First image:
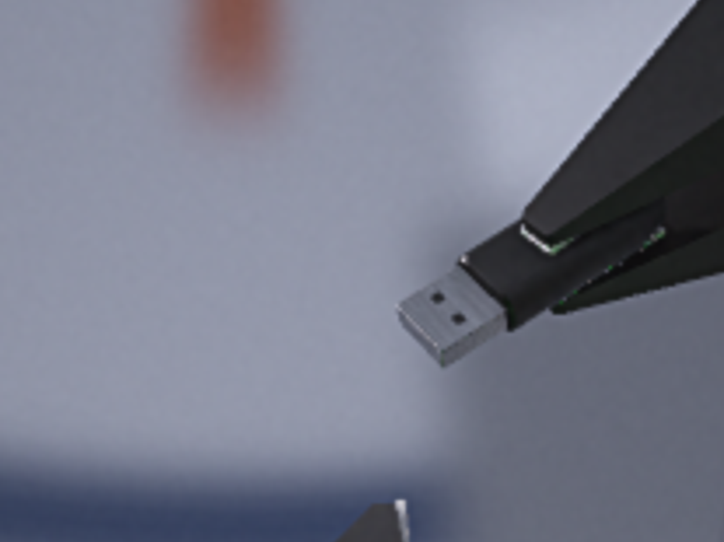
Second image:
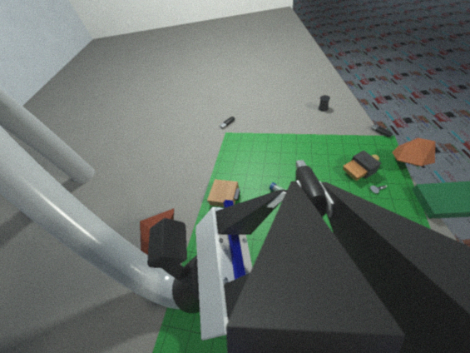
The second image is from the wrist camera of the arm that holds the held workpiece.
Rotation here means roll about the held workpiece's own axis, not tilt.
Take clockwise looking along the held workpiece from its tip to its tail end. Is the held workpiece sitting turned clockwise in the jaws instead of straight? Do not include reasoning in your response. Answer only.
yes
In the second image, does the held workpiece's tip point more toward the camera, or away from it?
away
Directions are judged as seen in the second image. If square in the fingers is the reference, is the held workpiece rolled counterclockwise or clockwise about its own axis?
counterclockwise
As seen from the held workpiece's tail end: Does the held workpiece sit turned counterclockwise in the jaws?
yes
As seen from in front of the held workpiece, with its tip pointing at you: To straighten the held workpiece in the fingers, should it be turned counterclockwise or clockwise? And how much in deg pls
counterclockwise, 6°
